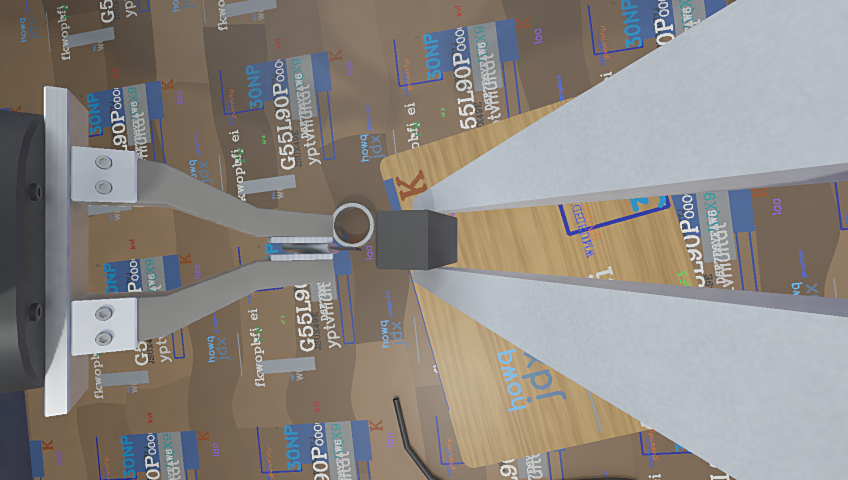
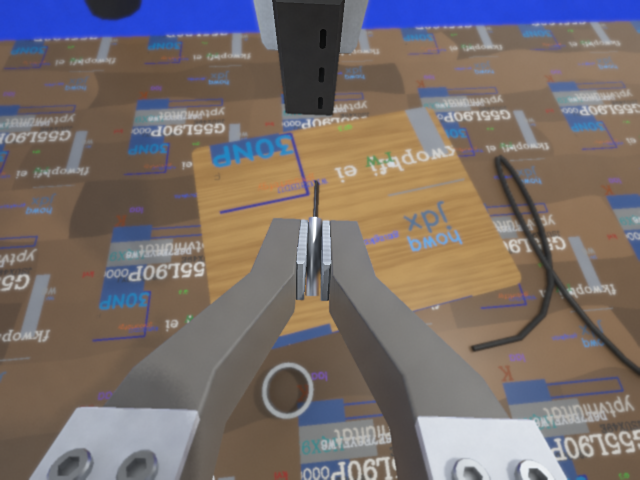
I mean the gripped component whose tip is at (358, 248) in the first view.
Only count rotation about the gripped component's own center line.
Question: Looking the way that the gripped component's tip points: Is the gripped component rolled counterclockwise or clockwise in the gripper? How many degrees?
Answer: counterclockwise, 11 degrees
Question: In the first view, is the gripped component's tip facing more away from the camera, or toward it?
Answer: toward
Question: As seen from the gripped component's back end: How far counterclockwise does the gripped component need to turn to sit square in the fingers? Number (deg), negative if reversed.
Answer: -11
